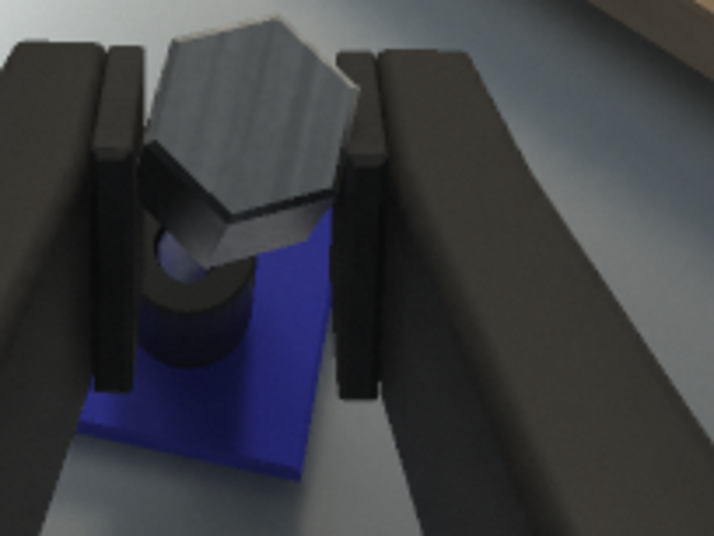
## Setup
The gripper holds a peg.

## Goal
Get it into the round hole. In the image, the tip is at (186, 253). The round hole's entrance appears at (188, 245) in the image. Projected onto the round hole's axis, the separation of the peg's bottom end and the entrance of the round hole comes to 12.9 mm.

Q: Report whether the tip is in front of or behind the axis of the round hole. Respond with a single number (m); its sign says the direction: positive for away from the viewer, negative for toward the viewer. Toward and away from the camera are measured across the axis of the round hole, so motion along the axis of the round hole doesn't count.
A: -0.0044
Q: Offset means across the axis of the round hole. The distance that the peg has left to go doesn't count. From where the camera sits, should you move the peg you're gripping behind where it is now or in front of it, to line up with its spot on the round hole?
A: Behind
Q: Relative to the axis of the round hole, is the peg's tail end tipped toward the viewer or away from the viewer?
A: Toward
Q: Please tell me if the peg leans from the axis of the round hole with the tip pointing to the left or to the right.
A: Left
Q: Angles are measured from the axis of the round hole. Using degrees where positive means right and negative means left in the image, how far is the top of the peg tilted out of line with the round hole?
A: 6°
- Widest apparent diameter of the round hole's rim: 69 px
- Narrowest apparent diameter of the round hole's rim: 68 px
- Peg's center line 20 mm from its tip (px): (218, 187)
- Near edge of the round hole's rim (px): (188, 279)
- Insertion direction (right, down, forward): [0.01, 0.49, 0.87]
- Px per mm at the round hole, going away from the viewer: 11.7
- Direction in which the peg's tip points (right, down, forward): [-0.10, 0.43, 0.90]
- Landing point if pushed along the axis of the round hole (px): (187, 298)
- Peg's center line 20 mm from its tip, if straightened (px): (185, 169)
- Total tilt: 7 degrees
